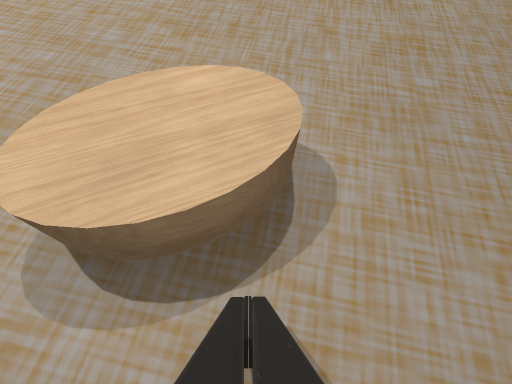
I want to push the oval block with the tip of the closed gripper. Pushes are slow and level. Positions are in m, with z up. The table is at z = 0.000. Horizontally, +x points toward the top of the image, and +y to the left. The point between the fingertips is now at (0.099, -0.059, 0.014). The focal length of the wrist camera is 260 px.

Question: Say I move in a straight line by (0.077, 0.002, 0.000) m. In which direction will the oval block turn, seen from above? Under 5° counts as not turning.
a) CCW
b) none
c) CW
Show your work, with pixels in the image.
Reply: The push goes from (248, 308) to (246, 157).
In the image, it goes mostly up.
The center of mass is at (172, 157). Projected to the push's height, it's at (175, 163).
The push's line passes right of the center of mass.
Pushing up, right of the center of mass, turns it counterclockwise.
Answer: a

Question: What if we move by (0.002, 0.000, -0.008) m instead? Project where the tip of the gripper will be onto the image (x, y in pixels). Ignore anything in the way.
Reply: (248, 305)

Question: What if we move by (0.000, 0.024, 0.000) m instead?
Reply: (187, 307)

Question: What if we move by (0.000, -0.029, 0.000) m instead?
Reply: (319, 308)

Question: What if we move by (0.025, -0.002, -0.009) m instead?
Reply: (252, 254)

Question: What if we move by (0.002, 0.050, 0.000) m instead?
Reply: (123, 303)
